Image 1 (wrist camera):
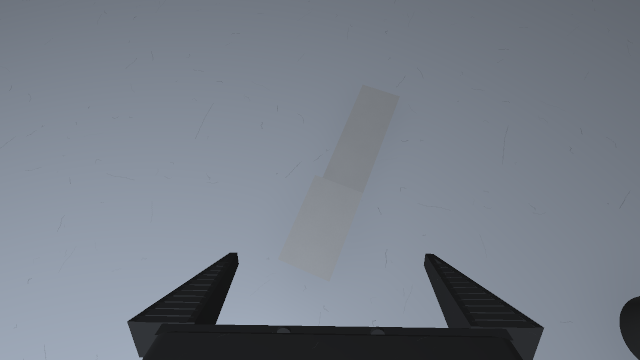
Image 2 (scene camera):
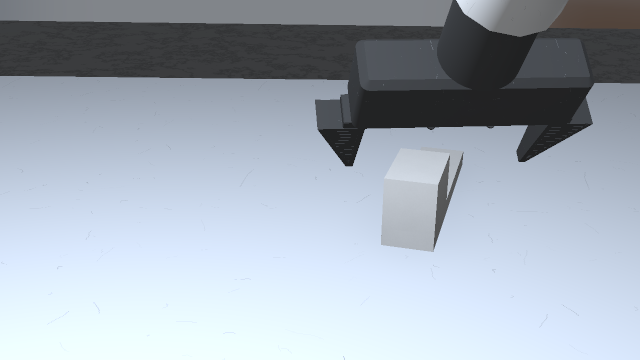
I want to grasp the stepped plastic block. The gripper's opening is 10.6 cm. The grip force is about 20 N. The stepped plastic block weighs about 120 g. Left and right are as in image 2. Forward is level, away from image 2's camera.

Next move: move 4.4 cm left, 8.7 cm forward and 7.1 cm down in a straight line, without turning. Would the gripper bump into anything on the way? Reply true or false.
true
